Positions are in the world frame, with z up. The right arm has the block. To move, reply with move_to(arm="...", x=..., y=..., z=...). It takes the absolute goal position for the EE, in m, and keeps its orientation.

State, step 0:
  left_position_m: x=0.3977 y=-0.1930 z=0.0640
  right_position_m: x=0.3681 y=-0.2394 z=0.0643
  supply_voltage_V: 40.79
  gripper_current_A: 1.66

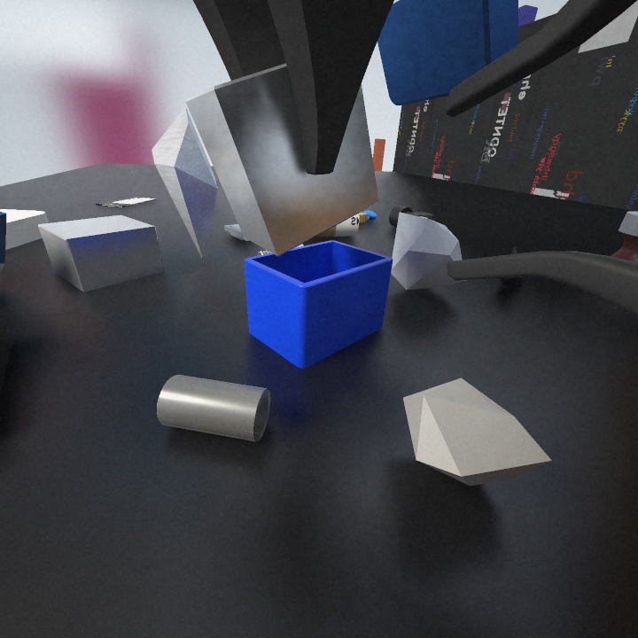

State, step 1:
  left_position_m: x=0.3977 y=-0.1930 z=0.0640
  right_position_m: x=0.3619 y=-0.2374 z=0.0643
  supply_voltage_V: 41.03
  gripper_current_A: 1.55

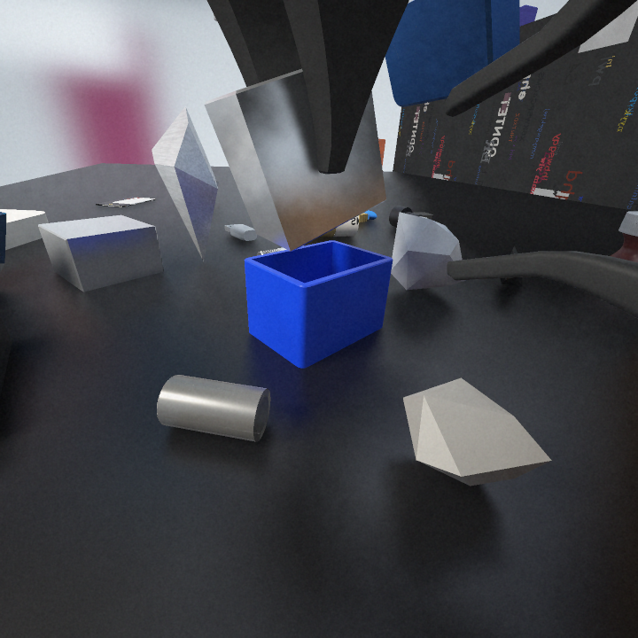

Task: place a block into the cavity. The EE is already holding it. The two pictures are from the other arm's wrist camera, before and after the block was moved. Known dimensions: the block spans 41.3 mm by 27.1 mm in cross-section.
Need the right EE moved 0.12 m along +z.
move_to(arm="right", x=0.3619, y=-0.2374, z=0.1843)
